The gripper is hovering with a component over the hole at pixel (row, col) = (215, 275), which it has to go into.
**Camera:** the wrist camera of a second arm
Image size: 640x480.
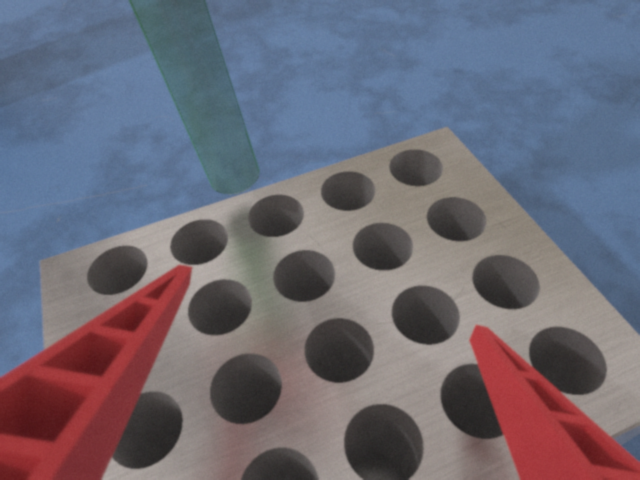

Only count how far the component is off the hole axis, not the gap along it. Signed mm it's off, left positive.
10.3 mm
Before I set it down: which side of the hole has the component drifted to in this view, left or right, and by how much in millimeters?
Left, 10.3 millimeters
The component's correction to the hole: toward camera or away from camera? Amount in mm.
Toward camera, 9.9 mm.
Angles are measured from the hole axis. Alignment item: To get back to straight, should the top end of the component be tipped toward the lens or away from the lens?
The top end should be tipped 2° toward the lens.
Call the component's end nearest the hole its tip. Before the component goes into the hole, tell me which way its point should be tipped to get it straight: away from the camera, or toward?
Away
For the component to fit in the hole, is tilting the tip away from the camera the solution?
Yes
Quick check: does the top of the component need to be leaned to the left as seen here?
No.
